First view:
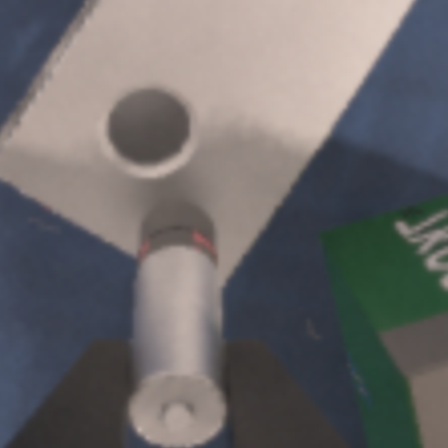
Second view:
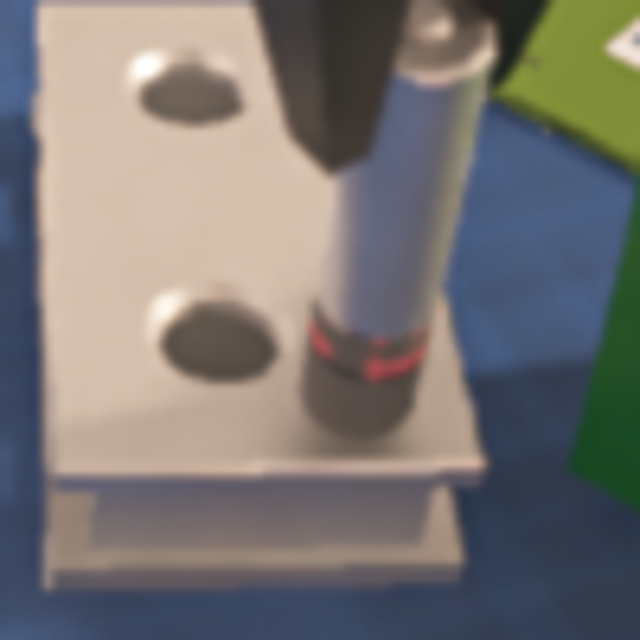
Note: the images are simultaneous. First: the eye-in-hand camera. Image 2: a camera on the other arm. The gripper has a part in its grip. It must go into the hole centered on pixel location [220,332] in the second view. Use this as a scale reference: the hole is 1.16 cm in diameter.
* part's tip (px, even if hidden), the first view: [177, 233]
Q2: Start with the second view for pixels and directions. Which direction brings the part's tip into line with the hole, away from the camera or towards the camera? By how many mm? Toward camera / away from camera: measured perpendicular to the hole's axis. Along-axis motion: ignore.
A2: 8.1 mm away
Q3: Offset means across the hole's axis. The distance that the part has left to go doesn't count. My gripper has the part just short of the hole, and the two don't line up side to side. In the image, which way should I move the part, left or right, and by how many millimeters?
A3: Left, 12.9 mm
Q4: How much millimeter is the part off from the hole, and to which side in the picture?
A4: 12.9 mm to the right
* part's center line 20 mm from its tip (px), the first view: [177, 303]
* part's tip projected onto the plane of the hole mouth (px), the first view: [176, 228]
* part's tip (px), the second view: [356, 395]
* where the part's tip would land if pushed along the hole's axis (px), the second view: [354, 410]
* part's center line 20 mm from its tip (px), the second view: [385, 244]
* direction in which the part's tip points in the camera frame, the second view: [0.02, 0.73, 0.69]
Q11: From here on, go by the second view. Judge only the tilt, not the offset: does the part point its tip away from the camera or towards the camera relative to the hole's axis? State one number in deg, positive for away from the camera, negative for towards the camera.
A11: +8
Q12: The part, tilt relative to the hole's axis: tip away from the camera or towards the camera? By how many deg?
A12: 8° away
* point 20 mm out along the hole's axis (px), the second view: [236, 161]
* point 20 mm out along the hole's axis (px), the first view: [158, 173]
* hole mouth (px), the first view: [149, 130]
